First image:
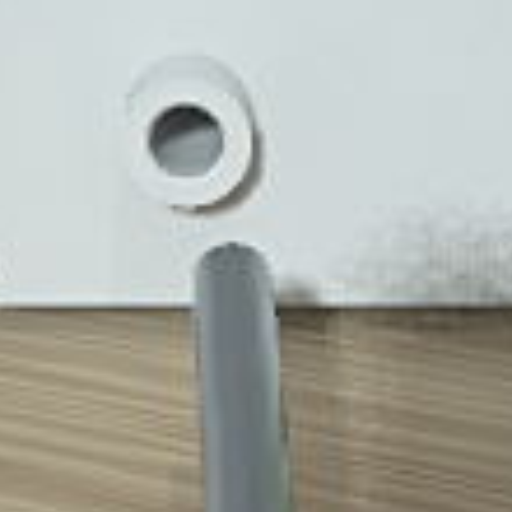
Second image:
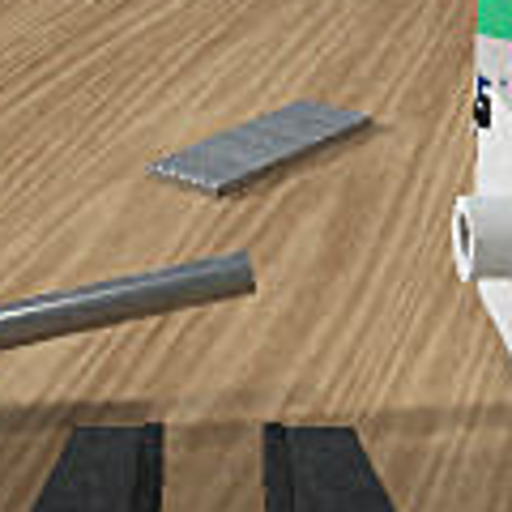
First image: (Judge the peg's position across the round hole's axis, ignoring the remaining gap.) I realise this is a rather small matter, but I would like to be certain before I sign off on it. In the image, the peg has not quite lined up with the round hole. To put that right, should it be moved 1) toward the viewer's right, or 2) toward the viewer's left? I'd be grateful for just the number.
2
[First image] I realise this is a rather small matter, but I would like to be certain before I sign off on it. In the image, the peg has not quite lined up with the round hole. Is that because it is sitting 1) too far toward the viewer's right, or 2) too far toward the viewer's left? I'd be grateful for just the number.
1
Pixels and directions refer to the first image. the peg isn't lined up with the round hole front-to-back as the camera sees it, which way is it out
back, away from the camera
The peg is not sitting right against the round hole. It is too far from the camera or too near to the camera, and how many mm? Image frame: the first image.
Too far from the camera, by 1.0 mm.
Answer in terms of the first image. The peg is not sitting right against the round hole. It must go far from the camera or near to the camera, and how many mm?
Near to the camera, by 1.0 mm.
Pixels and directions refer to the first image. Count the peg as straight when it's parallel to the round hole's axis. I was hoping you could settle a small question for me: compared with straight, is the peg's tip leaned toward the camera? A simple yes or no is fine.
Yes
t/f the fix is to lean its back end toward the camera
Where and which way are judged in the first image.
true
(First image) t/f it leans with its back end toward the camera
false
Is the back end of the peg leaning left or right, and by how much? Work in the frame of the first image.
Right, 4°
